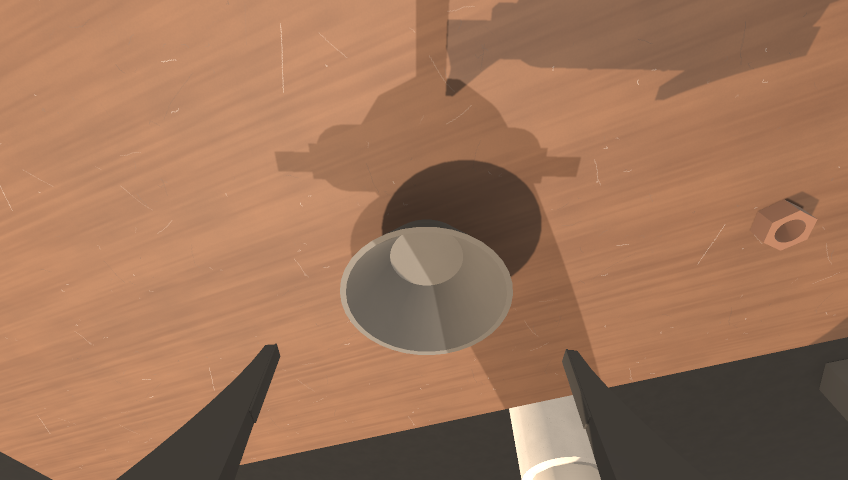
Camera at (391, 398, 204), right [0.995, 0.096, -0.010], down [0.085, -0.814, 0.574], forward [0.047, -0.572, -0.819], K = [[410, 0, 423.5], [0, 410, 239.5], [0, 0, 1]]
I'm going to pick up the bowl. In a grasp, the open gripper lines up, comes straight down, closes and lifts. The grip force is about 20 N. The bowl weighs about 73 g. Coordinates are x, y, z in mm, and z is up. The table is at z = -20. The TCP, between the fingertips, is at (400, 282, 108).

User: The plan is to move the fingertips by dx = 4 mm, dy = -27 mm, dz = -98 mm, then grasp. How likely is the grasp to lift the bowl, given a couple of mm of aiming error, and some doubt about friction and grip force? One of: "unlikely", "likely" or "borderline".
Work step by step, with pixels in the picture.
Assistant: Open fingertips: (340, 249) and (512, 252)
Their height above the table: 30 mm
Way in: clear.
The fingers overlap it by 14 mm from their tips.
Width at the pads: 91 mm
Once gripped, the pads press on it about 30° from head-on.
Weight: about 73 g
Center of mass: (426, 272), 25 mm horizontally from the middle of where it's gripped
The pads can hold that.
Answer: likely

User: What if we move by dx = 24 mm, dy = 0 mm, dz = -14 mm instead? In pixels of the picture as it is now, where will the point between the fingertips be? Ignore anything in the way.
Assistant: (483, 327)

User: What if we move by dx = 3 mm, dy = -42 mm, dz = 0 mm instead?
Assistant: (418, 420)

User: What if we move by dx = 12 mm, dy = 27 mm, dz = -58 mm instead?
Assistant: (456, 207)

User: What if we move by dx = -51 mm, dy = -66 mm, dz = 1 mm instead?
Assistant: (291, 444)
